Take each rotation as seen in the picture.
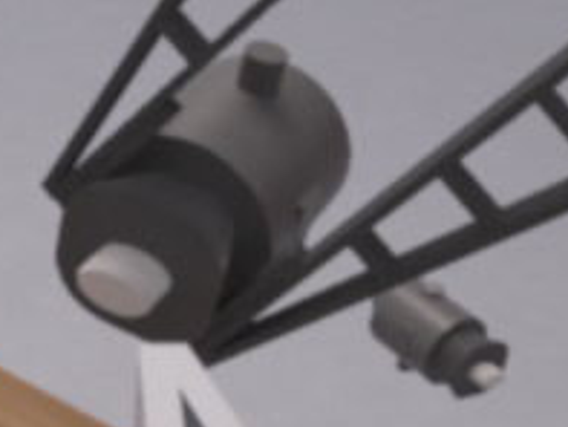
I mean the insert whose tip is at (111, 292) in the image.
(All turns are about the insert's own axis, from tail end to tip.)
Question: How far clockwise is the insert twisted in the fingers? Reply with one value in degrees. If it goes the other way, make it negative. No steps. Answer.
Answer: -30

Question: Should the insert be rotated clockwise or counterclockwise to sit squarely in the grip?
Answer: Clockwise
